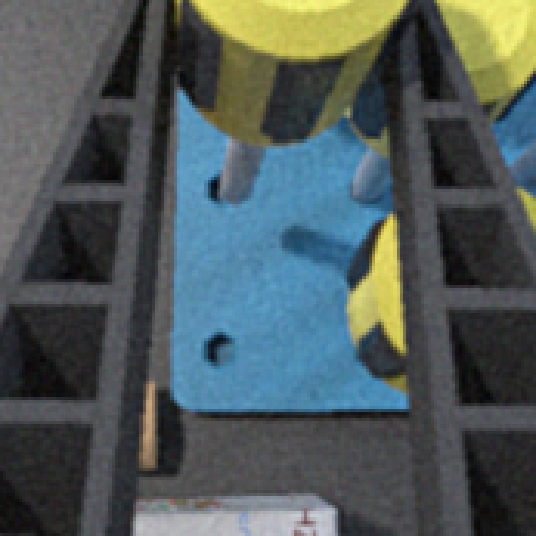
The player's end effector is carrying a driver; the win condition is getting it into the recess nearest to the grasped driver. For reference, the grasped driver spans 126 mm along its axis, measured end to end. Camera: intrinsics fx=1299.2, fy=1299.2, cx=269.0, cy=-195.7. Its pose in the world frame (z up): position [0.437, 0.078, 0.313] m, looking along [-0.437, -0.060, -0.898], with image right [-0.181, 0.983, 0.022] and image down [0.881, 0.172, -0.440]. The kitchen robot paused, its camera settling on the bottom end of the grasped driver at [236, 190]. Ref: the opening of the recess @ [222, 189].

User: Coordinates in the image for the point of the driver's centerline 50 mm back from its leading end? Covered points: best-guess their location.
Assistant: [252, 125]
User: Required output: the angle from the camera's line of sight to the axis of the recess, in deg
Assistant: 10°
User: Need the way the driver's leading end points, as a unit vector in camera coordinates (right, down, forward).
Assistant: [-0.07, 0.44, 0.89]
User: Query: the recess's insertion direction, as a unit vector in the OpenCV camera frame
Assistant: [-0.02, 0.44, 0.90]
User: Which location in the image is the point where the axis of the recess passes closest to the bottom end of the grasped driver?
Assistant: [220, 159]
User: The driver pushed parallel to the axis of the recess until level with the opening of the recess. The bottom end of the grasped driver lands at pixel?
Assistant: [236, 217]
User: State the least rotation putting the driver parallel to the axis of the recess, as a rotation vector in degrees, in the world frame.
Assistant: [2, 1, 0]
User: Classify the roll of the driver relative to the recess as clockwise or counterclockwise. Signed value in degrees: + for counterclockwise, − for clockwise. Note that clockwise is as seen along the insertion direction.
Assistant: -1
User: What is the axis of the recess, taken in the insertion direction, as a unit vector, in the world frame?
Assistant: [0.00, 0.00, -1.00]
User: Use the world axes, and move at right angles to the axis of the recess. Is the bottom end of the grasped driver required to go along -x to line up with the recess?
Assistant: yes
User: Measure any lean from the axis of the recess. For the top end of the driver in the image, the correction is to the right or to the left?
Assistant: left
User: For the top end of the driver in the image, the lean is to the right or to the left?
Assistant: right
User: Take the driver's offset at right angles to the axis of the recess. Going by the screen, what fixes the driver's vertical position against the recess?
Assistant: Bring it higher
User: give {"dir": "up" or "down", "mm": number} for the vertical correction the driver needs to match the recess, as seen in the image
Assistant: {"dir": "up", "mm": 5.3}
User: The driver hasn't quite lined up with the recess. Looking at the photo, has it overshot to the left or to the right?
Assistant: It has overshot to the right.
